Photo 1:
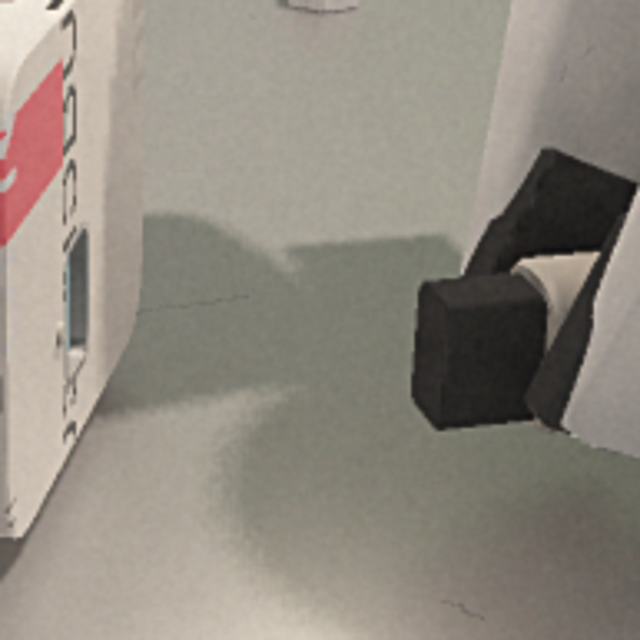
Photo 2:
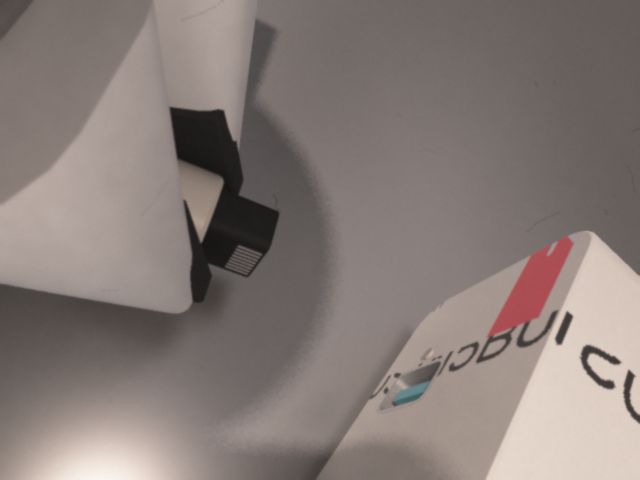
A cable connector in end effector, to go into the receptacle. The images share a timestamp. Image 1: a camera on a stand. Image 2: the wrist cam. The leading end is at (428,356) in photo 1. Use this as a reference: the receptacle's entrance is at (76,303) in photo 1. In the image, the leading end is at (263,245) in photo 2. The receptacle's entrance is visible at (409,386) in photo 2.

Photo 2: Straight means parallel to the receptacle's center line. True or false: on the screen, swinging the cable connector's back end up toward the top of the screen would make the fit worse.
False
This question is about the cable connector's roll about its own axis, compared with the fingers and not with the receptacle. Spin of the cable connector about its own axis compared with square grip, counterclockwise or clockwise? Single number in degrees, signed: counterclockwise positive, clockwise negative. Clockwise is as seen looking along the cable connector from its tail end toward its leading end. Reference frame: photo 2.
0
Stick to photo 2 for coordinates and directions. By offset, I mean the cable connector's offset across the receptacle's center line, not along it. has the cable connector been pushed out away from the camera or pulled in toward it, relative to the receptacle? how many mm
pushed out away from the camera, 1.6 mm
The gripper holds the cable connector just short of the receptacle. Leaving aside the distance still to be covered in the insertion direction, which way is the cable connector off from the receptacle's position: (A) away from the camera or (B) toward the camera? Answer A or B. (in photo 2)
A
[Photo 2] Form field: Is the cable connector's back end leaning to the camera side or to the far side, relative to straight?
The back end leans 14° to the camera side.
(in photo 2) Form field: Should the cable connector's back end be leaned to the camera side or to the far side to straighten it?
The back end should be leaned 14° to the far side.
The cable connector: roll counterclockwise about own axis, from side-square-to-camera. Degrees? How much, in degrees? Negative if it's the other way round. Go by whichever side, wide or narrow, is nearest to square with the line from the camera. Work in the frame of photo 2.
+31
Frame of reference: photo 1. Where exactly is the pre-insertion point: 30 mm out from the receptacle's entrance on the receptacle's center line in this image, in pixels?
(440,338)
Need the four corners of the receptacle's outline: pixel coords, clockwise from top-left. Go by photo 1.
(86,222), (86,351), (66,385), (66,253)
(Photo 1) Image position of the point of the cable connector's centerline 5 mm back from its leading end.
(485,350)
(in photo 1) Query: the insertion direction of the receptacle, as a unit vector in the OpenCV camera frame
[-0.99, -0.10, 0.08]
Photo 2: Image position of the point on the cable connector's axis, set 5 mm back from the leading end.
(231,233)
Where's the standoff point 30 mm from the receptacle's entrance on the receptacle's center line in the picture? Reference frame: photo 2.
(258,242)
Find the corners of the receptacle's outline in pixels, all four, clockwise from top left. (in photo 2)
(399,376), (444,359), (420,399), (376,412)
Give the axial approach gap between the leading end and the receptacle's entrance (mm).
29.2 mm
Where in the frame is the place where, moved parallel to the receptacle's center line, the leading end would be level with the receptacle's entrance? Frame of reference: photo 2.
(407,383)
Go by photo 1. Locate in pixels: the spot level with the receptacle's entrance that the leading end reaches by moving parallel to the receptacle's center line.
(74,322)
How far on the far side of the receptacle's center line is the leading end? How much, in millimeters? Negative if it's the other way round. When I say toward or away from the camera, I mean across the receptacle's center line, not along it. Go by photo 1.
-0.3
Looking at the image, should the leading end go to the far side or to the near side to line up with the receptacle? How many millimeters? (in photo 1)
Far side, 0.3 mm
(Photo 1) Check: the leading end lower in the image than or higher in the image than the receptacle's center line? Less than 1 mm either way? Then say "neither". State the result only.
Lower
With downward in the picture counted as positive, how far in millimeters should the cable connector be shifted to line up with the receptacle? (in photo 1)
-1.6 mm
